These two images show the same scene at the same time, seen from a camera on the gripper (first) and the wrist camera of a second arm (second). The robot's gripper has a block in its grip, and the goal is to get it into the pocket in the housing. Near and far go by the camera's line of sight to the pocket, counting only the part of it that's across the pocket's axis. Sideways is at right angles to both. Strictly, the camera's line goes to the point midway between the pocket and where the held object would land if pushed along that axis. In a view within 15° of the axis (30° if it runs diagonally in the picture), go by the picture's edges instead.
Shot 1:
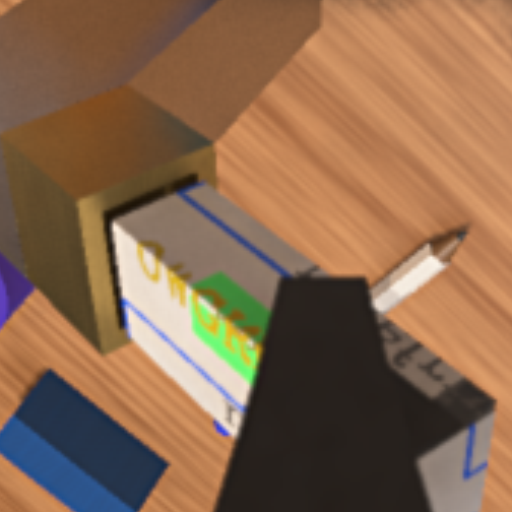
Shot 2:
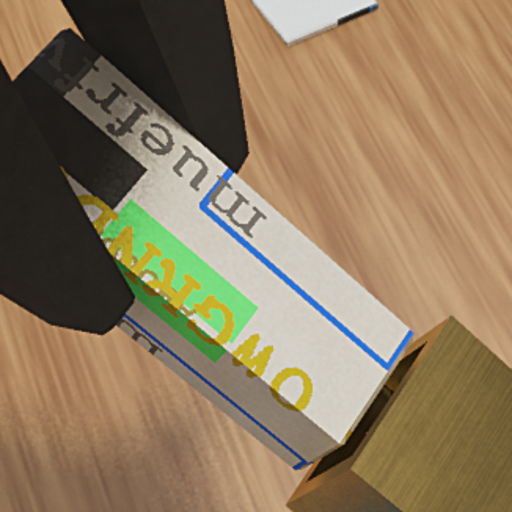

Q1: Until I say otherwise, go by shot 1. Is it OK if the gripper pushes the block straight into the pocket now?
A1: Yes. It's lined up and straight, so push it straight in.
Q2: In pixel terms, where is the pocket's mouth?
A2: (156, 252)
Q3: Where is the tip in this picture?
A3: (162, 257)
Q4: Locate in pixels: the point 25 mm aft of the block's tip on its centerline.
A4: (252, 333)
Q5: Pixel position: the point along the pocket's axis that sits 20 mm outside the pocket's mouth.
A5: (226, 311)
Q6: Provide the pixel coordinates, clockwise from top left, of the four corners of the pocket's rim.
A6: (101, 212), (197, 171), (206, 287), (118, 330)
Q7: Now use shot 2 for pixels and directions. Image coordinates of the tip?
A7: (357, 406)
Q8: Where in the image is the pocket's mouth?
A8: (365, 413)
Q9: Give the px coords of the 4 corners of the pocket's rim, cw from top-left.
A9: (376, 377), (428, 340), (352, 455), (305, 483)
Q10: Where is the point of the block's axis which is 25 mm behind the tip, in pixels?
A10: (235, 303)
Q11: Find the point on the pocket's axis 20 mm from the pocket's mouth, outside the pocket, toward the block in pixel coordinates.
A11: (268, 332)
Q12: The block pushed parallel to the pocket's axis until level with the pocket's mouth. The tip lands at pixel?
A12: (365, 413)
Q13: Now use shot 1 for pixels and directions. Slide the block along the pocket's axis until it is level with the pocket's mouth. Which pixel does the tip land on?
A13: (156, 252)
